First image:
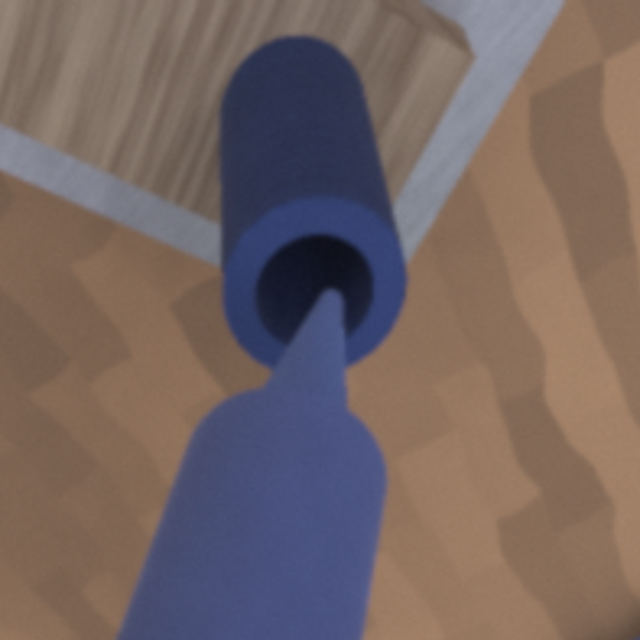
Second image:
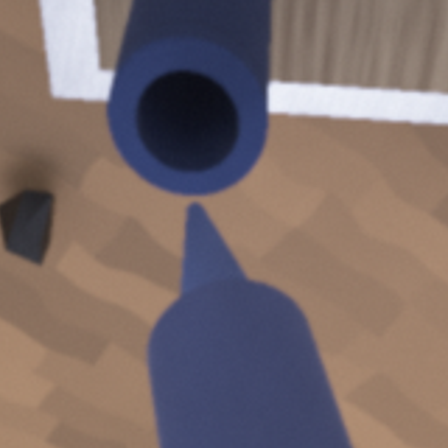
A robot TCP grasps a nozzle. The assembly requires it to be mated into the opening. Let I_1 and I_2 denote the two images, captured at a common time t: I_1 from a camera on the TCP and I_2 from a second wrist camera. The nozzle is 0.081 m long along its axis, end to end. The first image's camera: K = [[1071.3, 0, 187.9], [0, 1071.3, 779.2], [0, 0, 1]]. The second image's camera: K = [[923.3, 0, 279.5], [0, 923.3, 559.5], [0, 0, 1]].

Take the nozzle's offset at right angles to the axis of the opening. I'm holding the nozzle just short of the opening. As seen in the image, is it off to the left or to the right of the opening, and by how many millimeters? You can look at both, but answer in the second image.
To the right, 2.4 mm

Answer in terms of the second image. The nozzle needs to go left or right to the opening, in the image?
Left

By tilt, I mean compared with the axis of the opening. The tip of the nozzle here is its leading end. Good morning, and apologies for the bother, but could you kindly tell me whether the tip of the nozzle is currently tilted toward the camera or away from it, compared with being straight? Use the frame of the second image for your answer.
Away

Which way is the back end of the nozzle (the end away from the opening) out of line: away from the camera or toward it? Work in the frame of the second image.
Toward it

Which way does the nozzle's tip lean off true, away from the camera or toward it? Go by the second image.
Away

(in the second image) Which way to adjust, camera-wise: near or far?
Near.

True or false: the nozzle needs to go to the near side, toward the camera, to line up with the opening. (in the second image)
True

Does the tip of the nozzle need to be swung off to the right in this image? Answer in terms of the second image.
Yes.
